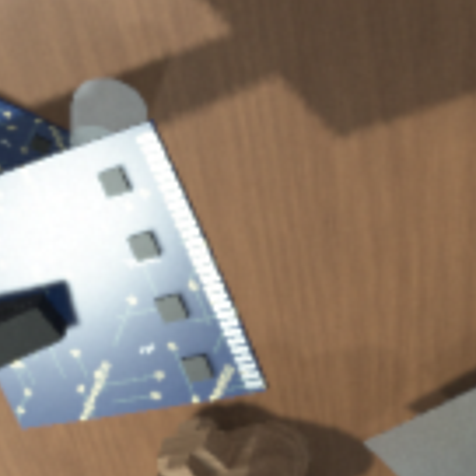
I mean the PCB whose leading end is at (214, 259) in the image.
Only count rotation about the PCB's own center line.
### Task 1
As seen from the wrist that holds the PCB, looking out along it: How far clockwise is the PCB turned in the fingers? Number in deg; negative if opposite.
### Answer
-19.4
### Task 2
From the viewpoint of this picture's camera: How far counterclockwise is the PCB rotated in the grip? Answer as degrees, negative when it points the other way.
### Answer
-19.4
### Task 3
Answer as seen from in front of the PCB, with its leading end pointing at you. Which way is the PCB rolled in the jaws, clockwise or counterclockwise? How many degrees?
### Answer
Clockwise, 19.4°
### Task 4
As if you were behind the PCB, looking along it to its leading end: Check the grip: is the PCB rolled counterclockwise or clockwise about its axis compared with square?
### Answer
Counterclockwise
